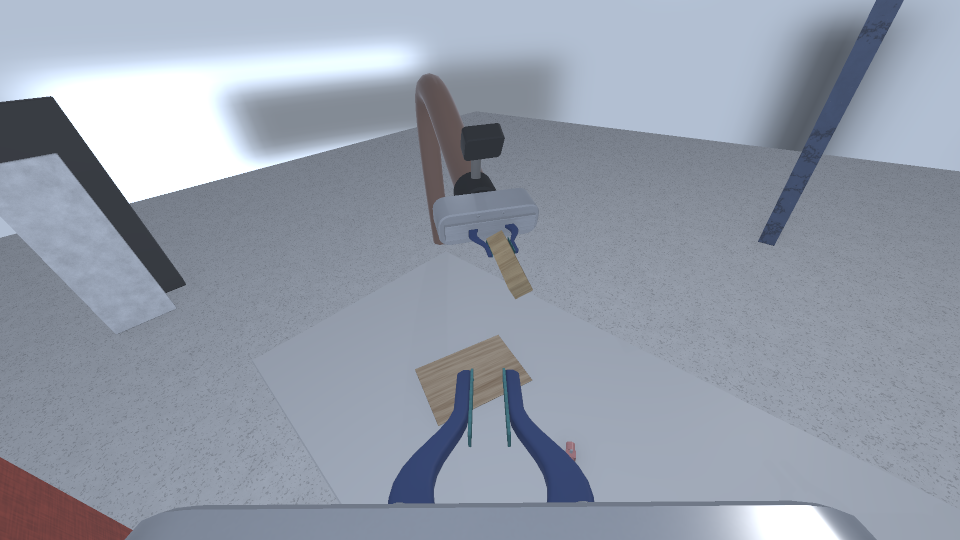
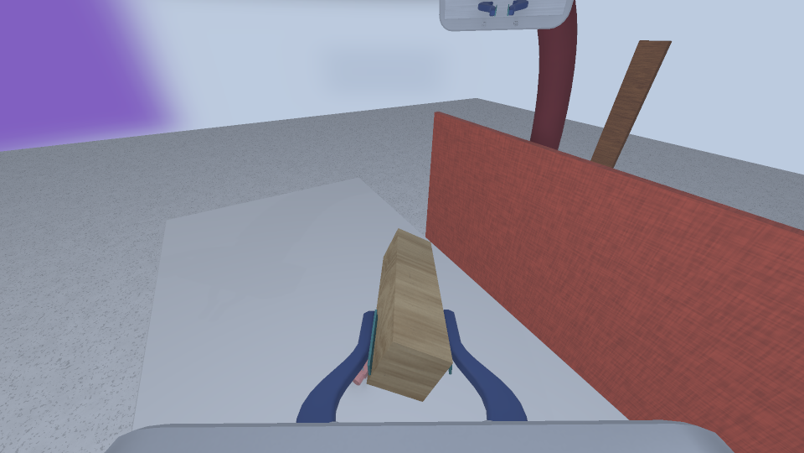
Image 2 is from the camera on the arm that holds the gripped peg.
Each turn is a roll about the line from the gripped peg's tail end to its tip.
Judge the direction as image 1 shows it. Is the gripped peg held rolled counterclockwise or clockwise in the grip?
counterclockwise

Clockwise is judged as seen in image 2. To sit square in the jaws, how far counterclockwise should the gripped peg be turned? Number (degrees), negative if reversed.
27

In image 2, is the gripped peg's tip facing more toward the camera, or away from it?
away

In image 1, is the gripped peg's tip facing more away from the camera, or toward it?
toward

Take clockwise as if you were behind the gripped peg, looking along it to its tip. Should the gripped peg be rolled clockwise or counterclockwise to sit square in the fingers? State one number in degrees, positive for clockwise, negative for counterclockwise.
-27

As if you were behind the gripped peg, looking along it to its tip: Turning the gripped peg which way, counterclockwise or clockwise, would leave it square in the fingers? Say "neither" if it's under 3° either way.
counterclockwise
